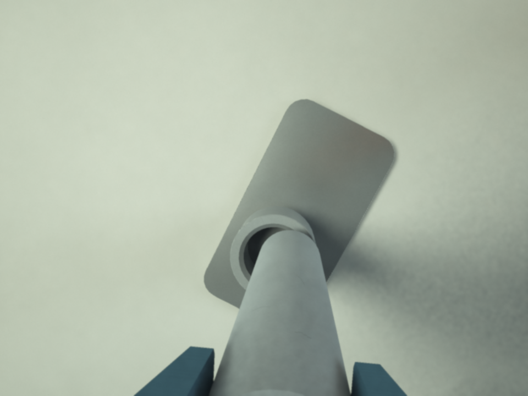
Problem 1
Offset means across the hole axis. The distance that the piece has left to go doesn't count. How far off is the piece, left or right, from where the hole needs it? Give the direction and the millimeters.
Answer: 7 mm right

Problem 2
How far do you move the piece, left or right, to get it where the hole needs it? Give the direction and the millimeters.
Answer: 7 mm left

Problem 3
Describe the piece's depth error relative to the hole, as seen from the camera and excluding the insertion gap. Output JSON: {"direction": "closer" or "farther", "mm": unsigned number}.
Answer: {"direction": "closer", "mm": 1}
